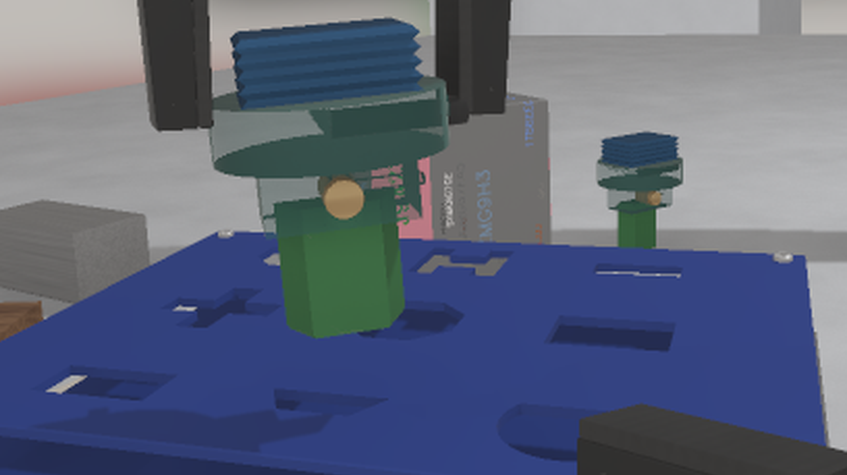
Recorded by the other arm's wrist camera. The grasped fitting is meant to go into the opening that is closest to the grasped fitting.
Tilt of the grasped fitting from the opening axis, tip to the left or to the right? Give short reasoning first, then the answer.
Tip at (349, 326)
50 mm back along its center line: (321, 32)
If it were straight, that would be at (332, 31)
The difference has a component of 11.7 px to the left
At about 6.25 px/mm, that's 11.7 / 6.25 = 1.9 mm
Its rear end leans asin(1.9 / 50) = 2° that way, so its tip points to the right
=> Right
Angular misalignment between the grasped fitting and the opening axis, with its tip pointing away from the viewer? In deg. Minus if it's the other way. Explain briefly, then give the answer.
If it were straight, the grasped fitting would be seen about 71° from end-on
It's seen about 69° from end-on
Its rear end leans 71 - 69 = 2° toward the viewer, so its tip points away from the viewer
=> +2
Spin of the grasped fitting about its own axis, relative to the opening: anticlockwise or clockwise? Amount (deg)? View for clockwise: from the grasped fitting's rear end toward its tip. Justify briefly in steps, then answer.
Across its tip, its midline runs from (294, 334) to (403, 318)
Matched to the opening, that would run from (299, 324) to (401, 328)
So it's rolled about 30° anticlockwise
=> 30° anticlockwise
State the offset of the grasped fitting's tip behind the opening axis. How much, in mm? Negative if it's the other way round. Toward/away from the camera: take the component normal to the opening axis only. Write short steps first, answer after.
Tip at (349, 326), opening at (321, 402)
Gap along the axis ≈ 16.1 mm
Pushed straight in, it lands at (355, 415)
Its miss has a component of 15.5 px toward the viewer
Scale that way ≈ 2.36 px/mm
Offset = 15.5 / 2.36 = 6.6 mm
=> -6.6
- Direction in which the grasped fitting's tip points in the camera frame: [0.07, 0.98, 0.20]
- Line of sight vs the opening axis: 67°
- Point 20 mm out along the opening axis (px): (314, 295)
